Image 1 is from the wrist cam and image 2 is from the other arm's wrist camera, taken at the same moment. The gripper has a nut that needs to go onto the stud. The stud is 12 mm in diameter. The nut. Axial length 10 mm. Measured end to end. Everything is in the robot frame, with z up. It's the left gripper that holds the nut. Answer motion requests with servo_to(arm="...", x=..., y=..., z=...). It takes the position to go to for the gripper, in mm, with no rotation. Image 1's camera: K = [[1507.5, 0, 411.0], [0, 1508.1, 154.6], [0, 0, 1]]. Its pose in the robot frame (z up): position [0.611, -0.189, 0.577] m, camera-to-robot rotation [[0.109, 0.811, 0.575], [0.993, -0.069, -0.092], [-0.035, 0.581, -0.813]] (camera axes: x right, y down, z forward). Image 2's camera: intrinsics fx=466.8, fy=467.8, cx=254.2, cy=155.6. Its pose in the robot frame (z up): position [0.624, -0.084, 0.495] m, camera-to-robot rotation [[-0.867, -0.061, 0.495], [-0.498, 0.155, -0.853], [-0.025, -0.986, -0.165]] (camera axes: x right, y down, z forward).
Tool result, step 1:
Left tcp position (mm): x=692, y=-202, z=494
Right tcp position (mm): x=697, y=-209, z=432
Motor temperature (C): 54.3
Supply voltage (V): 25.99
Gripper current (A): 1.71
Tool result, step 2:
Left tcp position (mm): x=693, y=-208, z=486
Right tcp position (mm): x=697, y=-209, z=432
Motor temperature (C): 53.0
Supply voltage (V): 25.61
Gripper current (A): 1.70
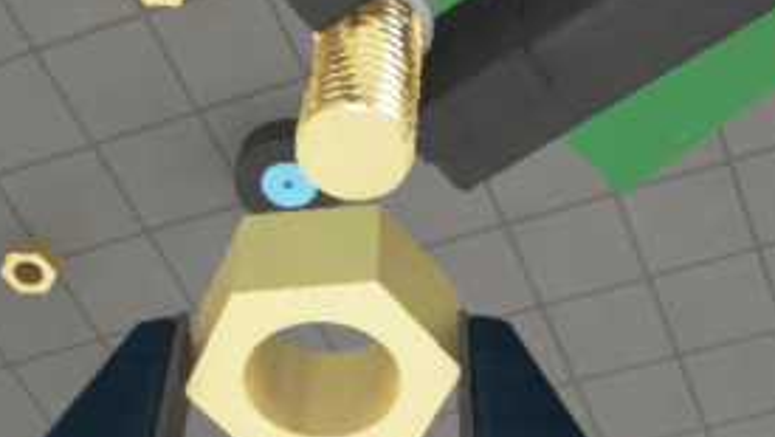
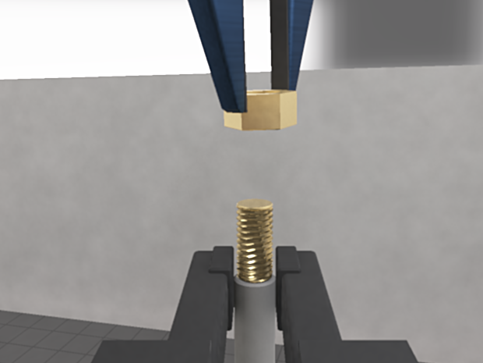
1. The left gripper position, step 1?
x=692, y=-202, z=494
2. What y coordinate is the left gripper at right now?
-208 mm
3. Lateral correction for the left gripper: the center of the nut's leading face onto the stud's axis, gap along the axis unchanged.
servo_to(arm="left", x=695, y=-208, z=486)
